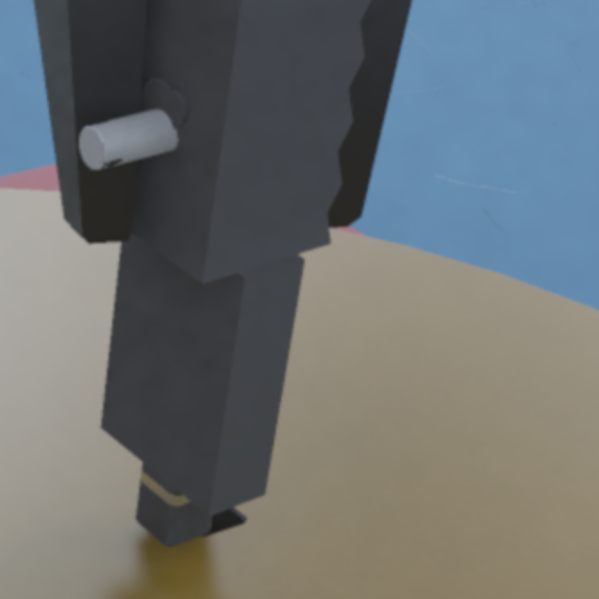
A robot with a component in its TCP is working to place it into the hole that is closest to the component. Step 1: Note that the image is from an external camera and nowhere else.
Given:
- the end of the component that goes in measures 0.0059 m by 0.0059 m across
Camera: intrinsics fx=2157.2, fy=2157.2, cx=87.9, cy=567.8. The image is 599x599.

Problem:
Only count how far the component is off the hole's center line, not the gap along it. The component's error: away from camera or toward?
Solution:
Toward the camera.

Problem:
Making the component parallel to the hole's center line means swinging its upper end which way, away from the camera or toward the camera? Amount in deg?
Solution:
Away, 5.2°

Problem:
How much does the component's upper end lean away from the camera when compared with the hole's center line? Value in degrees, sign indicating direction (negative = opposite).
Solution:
-5.2

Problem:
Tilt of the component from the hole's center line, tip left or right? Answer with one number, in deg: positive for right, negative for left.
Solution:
-5.5

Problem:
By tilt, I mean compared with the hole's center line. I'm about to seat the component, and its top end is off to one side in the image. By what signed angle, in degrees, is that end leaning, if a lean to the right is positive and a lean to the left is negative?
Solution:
5.5°

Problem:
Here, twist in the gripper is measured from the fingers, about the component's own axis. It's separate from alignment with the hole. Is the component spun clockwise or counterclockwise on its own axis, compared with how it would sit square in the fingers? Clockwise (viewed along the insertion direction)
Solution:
Counterclockwise

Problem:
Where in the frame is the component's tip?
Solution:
(172, 525)

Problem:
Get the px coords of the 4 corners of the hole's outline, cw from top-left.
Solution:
(163, 511), (213, 494), (248, 520), (198, 537)

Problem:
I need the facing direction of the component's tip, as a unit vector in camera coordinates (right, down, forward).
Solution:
[-0.09, 0.79, 0.60]

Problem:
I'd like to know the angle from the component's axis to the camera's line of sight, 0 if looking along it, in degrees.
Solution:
54.3°

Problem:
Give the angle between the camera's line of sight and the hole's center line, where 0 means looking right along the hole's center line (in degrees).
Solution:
59.6°

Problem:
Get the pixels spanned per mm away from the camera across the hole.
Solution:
5.0

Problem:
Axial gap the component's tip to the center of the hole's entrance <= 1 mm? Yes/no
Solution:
Yes

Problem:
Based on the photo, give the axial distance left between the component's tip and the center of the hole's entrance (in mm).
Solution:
1 mm

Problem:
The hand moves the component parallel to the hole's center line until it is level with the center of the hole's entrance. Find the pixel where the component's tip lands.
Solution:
(172, 531)
